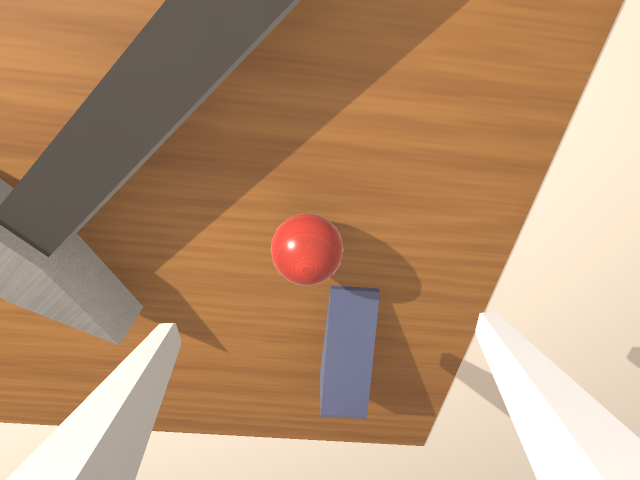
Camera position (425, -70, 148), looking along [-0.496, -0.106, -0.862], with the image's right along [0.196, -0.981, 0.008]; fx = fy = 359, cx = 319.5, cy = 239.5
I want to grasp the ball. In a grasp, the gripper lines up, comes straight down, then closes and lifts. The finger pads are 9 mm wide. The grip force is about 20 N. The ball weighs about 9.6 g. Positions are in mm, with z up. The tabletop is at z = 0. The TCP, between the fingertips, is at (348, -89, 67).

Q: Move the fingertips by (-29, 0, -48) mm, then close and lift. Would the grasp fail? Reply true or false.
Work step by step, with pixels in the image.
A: Open fingertips: (212, 301) and (411, 295)
Their height above the table: 18 mm
Way in: clear.
Between the pads: nothing. They close 5 mm to the side of it.
Answer: true

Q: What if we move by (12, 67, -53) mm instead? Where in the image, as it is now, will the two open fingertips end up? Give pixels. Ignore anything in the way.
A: (52, 191) and (281, 182)

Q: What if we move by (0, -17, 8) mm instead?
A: (227, 359) and (540, 349)
